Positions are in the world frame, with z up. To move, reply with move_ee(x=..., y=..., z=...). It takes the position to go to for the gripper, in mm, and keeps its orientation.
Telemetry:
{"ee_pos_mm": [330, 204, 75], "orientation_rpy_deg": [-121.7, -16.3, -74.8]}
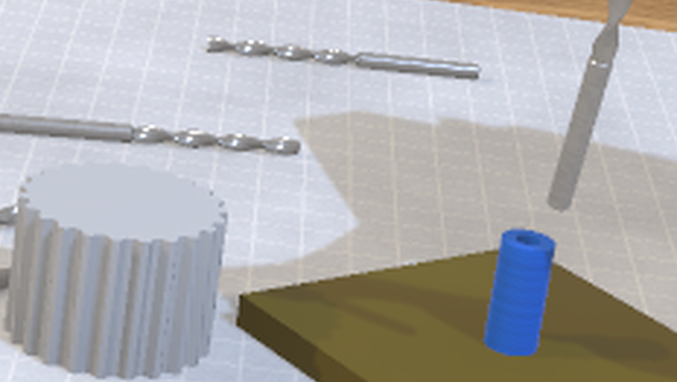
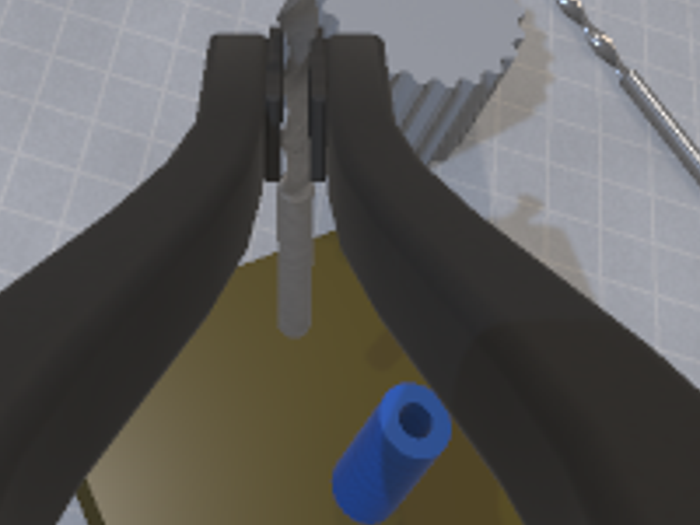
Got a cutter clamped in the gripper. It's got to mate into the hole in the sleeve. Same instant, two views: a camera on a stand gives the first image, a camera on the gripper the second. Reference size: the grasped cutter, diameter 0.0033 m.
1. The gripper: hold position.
move_ee(x=330, y=204, z=75)
